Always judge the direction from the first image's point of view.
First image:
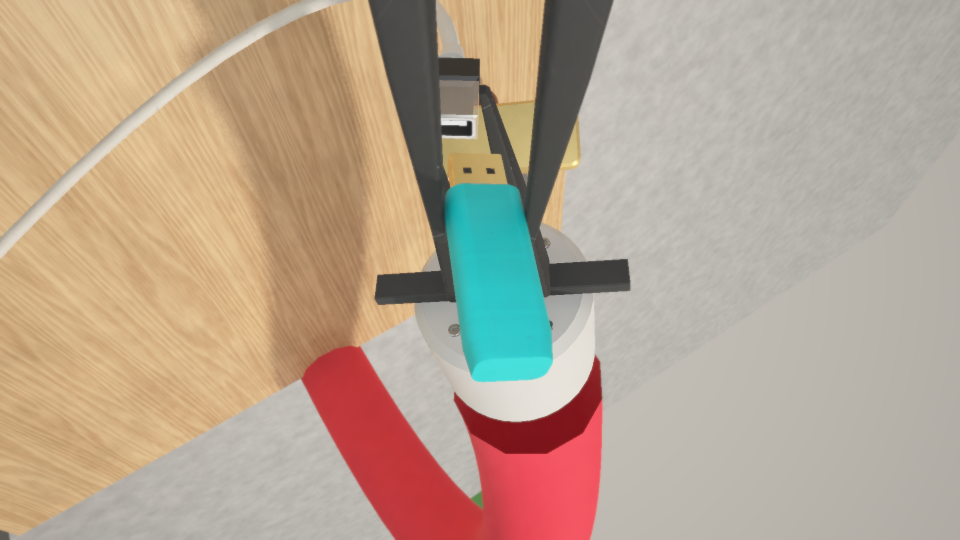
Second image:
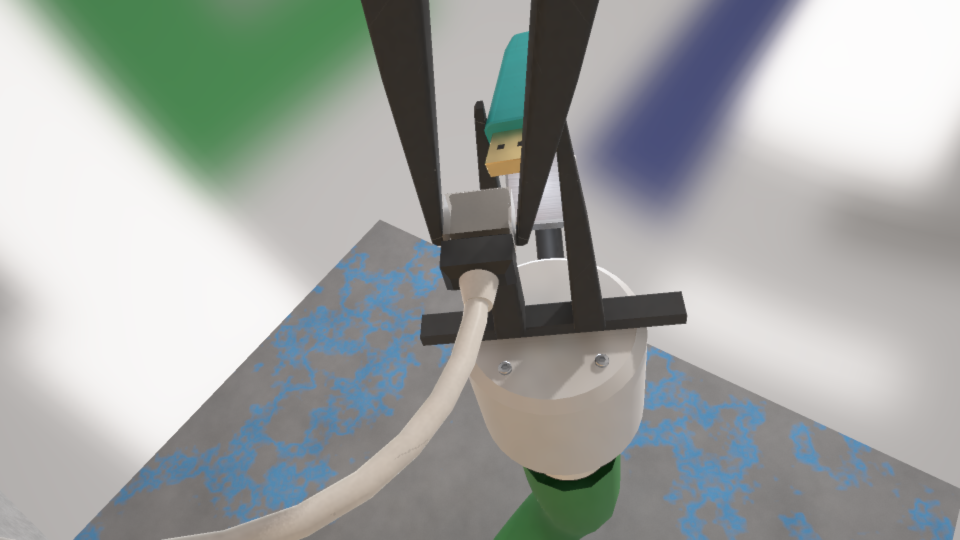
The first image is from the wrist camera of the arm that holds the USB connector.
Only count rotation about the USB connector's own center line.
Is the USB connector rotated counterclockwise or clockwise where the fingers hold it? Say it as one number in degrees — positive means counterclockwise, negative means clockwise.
-9.8
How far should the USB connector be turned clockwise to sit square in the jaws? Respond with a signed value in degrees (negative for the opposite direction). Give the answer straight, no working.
-9.8
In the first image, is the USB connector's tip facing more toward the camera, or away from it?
away
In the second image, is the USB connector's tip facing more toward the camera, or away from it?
toward
